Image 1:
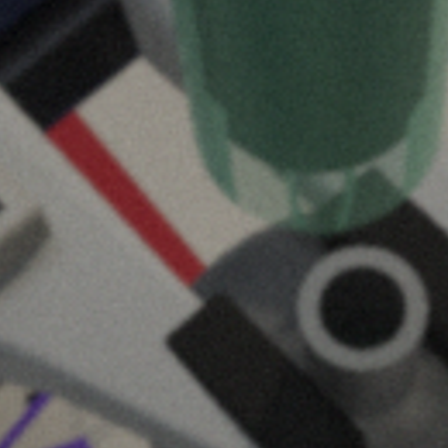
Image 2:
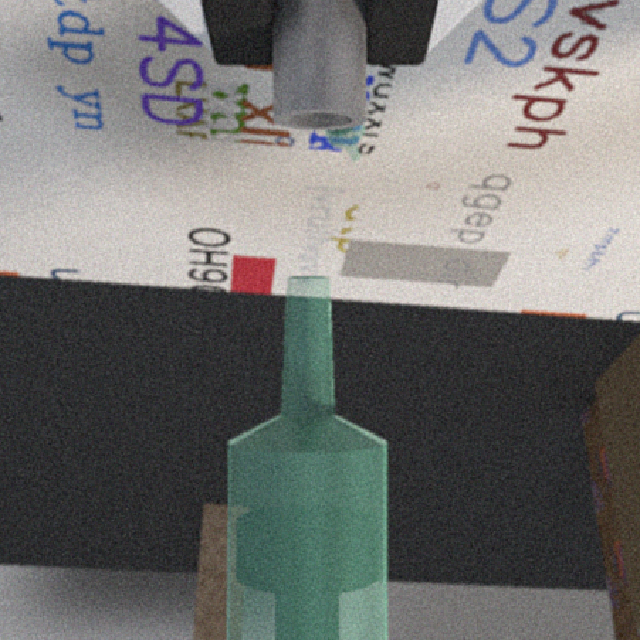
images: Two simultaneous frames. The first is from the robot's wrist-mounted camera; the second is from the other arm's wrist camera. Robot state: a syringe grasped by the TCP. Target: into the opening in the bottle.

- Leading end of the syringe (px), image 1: (320, 208)
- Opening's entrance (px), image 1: (362, 308)
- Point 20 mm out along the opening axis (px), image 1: (366, 229)
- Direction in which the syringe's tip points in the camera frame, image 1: [0.01, 0.26, 0.97]
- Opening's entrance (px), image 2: (319, 120)
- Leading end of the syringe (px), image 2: (308, 277)
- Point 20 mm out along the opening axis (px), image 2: (319, 287)
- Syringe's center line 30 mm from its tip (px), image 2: (307, 545)
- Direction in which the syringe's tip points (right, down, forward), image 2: [0.00, -1.00, 0.07]
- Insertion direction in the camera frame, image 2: [0.00, -1.00, 0.06]
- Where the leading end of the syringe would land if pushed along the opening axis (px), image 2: (308, 112)
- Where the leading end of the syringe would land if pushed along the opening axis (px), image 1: (321, 285)

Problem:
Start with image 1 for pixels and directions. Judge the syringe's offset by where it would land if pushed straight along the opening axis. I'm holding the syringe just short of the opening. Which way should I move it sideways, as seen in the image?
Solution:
Right.

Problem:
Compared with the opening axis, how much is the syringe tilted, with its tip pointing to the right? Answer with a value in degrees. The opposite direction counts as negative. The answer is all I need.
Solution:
1

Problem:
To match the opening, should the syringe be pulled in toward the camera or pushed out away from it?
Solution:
Pulled in

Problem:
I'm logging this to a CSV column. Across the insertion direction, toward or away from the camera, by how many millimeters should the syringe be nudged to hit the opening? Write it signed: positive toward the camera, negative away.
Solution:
2.0

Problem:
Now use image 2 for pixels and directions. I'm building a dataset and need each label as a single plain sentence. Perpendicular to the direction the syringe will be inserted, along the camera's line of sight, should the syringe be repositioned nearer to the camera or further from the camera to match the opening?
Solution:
It should be repositioned further from the camera.

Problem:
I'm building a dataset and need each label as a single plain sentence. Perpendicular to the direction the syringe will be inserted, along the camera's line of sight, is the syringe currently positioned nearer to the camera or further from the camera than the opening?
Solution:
It is positioned nearer to the camera.
